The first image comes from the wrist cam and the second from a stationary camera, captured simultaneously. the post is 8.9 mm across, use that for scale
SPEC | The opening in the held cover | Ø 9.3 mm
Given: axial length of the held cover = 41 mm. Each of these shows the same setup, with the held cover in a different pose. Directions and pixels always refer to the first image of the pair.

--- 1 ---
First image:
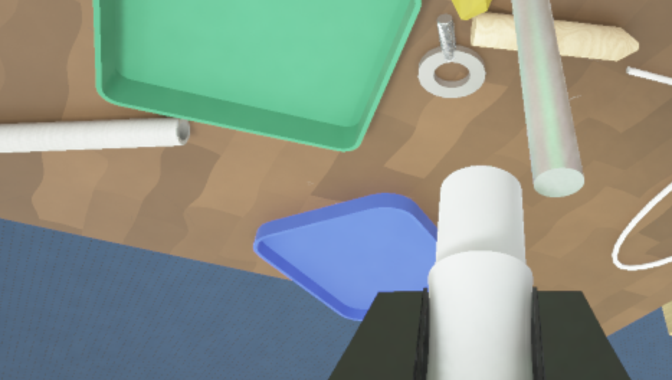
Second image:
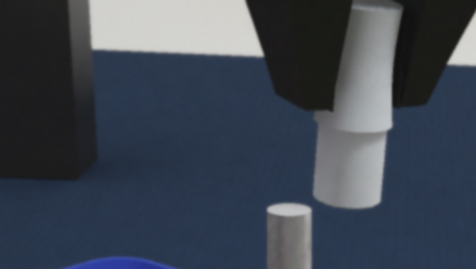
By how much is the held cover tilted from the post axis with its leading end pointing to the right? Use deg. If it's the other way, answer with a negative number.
2
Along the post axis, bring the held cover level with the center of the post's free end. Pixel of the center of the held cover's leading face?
(481, 187)

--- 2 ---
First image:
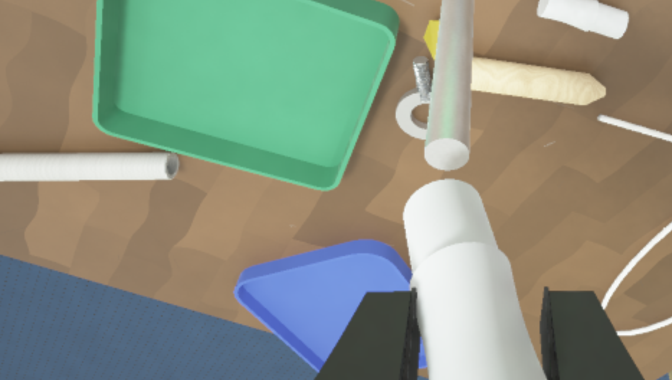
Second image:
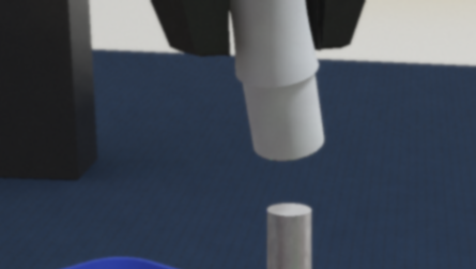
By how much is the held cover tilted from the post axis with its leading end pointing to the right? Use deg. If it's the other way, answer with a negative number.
-13
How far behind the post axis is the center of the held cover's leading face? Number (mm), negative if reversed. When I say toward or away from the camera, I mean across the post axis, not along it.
0
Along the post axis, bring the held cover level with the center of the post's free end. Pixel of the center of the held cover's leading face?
(447, 154)

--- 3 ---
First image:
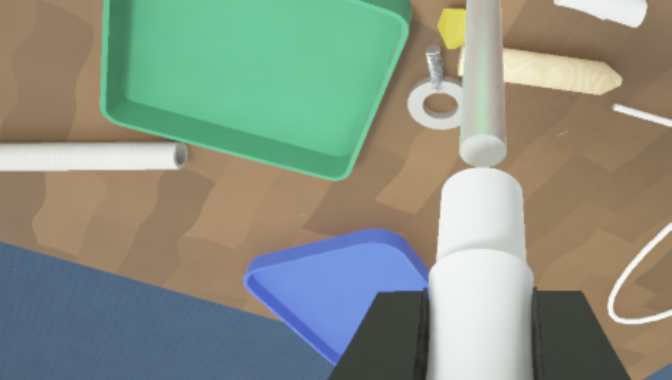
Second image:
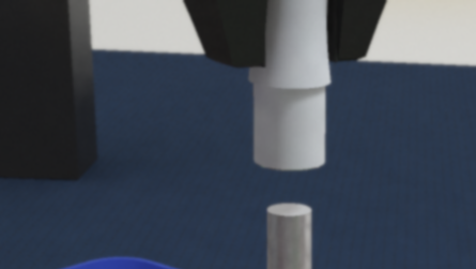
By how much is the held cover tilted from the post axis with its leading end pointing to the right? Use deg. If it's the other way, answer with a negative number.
0
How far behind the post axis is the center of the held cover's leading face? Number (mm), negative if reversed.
0
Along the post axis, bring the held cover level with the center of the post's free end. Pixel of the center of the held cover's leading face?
(482, 151)

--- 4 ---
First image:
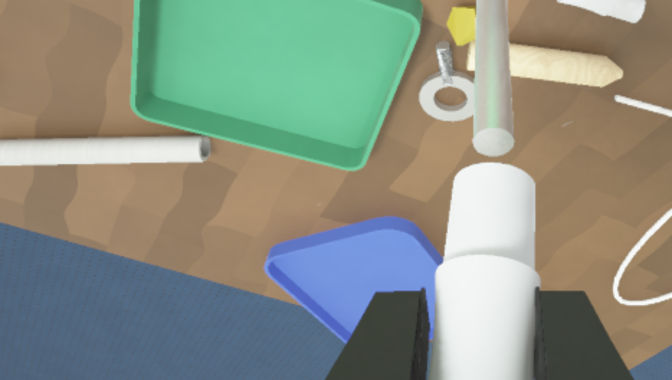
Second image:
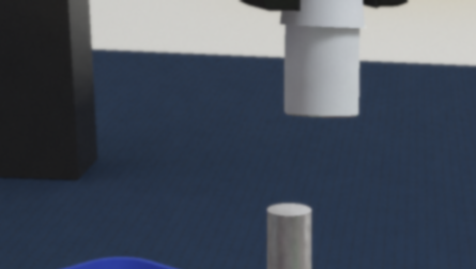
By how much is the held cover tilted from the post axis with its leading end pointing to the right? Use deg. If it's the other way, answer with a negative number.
4
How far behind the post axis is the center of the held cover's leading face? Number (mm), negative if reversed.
-13
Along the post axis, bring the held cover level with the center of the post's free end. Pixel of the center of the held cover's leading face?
(493, 95)

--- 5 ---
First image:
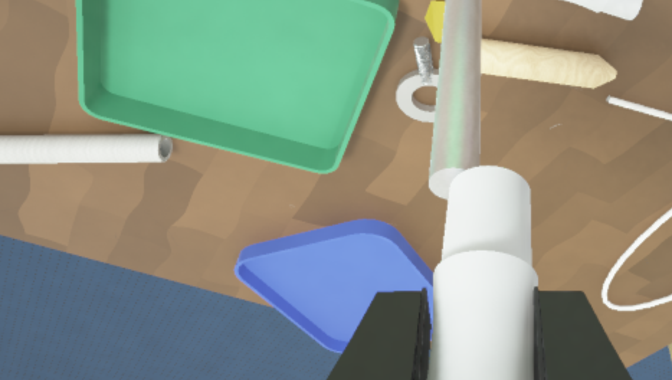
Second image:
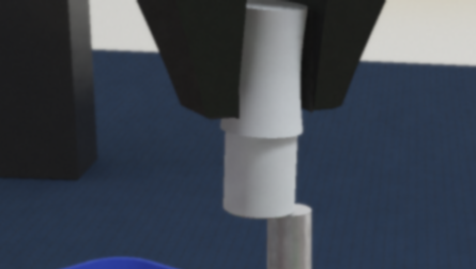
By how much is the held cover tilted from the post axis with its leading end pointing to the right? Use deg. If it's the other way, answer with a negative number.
3
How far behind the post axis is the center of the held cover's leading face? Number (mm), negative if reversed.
1
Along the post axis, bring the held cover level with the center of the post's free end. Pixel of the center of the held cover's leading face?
(490, 188)

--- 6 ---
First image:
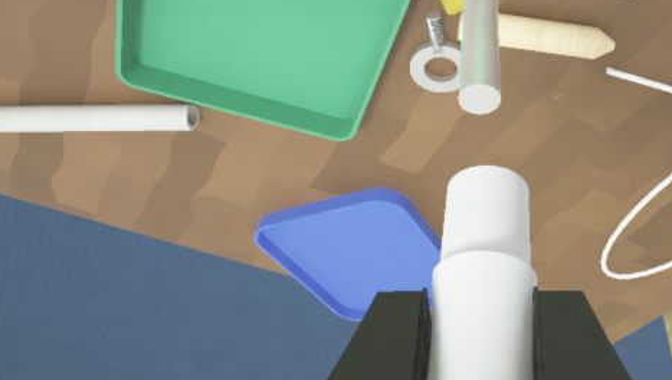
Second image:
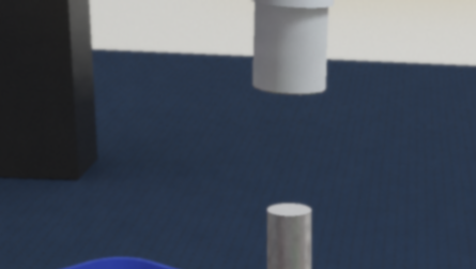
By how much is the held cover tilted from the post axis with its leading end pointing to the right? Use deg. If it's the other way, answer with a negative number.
2
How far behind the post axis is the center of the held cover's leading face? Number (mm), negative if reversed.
-4
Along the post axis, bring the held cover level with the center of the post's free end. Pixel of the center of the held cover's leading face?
(487, 87)
